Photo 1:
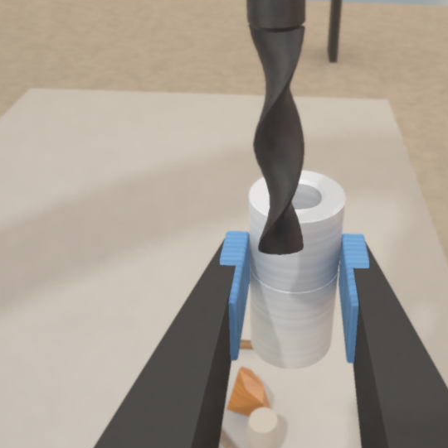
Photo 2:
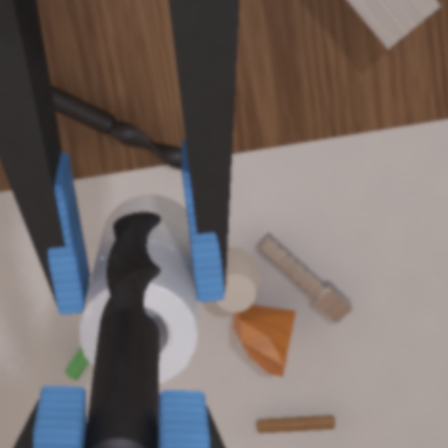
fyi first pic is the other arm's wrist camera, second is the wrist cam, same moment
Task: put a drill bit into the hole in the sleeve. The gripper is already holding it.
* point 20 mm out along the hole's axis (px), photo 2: (131, 385)
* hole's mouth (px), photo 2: (137, 336)

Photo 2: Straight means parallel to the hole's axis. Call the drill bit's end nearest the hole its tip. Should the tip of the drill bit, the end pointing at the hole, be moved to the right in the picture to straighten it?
Yes
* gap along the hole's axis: 3.1 mm
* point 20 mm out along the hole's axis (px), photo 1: (300, 121)
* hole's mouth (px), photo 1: (297, 193)
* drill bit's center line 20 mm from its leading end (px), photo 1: (279, 165)
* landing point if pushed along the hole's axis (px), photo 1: (280, 259)
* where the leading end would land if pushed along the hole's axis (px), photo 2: (138, 216)
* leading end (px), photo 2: (137, 222)

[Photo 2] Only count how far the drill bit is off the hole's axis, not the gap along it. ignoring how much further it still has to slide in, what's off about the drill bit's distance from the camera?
it's too close

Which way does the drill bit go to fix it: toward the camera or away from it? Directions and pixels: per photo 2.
Away from the camera, 26.3 mm.
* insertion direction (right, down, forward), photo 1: [-0.04, 0.85, 0.52]
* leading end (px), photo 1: (280, 248)

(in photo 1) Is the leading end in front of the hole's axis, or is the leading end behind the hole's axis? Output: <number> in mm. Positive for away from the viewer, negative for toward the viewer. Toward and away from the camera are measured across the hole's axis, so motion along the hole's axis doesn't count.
-26.3

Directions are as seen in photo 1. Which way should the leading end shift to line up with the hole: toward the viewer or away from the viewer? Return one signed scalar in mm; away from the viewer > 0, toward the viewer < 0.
26.3
